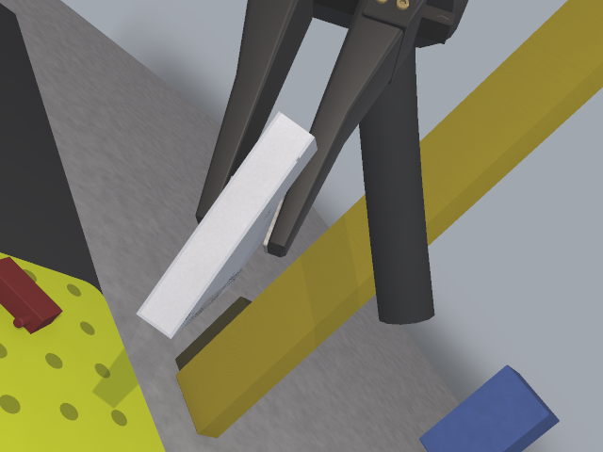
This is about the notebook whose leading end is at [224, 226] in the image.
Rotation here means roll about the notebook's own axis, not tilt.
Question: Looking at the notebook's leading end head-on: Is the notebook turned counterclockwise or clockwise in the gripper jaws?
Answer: Clockwise
